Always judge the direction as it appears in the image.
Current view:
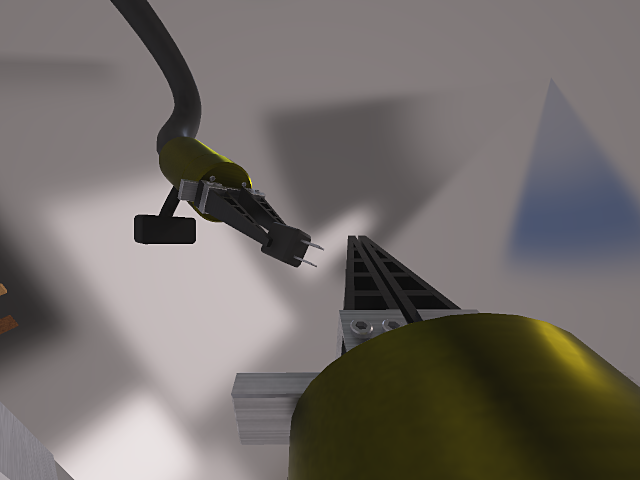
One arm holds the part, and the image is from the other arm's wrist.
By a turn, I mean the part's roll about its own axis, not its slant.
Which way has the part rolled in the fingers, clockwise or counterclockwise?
clockwise
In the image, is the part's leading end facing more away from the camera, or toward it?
toward
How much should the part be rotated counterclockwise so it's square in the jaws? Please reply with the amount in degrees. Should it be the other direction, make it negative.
20
